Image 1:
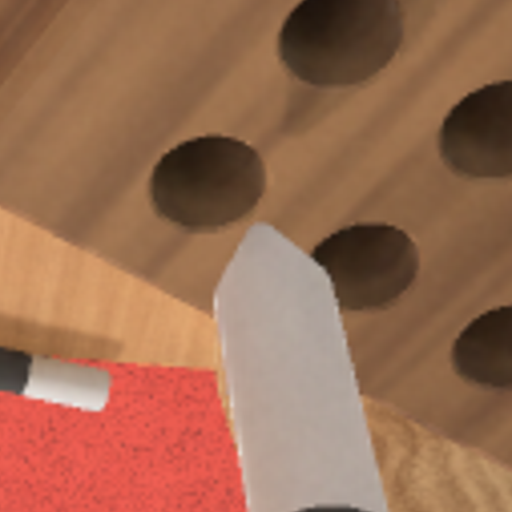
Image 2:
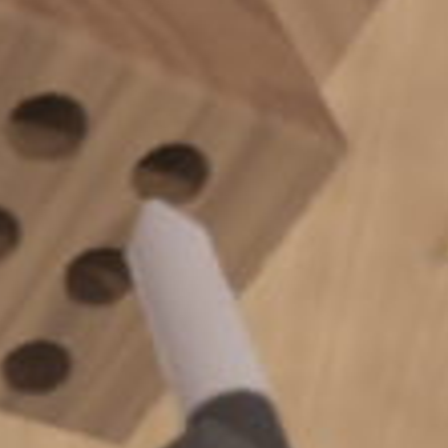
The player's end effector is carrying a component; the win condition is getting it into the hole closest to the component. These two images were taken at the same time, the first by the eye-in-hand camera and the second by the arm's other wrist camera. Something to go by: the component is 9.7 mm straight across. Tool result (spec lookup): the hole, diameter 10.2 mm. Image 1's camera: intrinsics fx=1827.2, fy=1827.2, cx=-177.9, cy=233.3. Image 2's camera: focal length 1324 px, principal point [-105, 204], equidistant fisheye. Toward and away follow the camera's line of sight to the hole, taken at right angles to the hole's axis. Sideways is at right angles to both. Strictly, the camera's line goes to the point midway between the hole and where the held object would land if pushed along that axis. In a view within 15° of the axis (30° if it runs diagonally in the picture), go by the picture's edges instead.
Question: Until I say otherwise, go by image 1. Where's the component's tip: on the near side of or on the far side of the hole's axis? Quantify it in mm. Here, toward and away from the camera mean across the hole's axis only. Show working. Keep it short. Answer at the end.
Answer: Image 1: tip at [260, 234], hole at [209, 185]
Image 2: tip at [152, 207], hole at [171, 177]
Let g be the gap along the axis, d the offset away from image 1's camera, and s the offset to the right in image 1
s ≈ 3.3 mm
In image 1 it looks 5.1 mm out along the axis: 0.6 g + 0.8 d - 0.01 s = 5.1
In image 2 it looks 2.7 mm out along the axis: 0.61 g - 0.79 d + 0.04 s = 2.7
Solving: g = 6.4 mm, d = 1.7 mm
=> 1.7 mm to the far side
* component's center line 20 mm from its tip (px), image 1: [292, 389]
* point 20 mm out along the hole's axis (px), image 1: [242, 329]
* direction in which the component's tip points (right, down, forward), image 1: [0.07, -0.61, 0.79]
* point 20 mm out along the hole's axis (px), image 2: [205, 277]
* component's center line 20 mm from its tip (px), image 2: [191, 313]
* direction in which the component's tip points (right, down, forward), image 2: [-0.06, -0.58, 0.81]
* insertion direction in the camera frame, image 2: [-0.03, -0.59, 0.81]
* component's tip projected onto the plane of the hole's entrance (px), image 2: [142, 177]
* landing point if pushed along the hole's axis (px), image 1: [249, 190]
